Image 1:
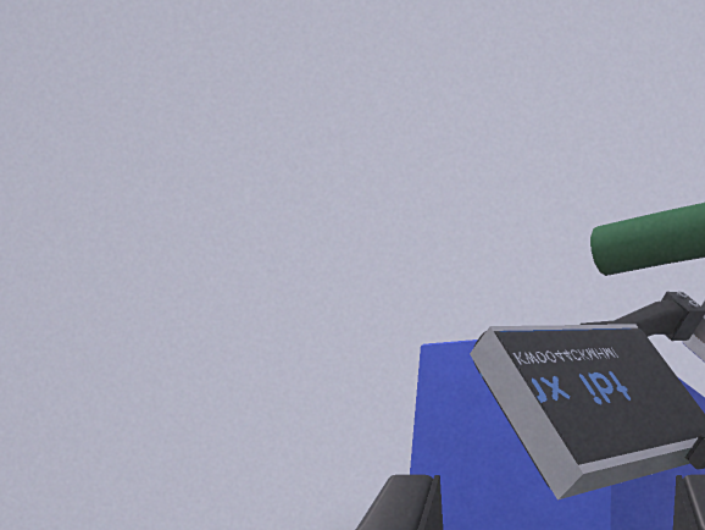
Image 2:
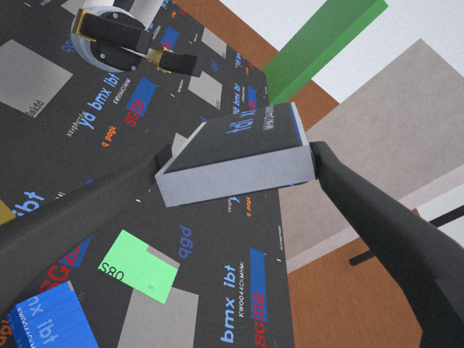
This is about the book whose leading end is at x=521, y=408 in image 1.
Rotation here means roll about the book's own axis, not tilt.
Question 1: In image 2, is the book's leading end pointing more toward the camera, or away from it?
away

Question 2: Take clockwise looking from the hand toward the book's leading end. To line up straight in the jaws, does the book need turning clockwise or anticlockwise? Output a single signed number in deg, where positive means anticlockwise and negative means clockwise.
-11.6
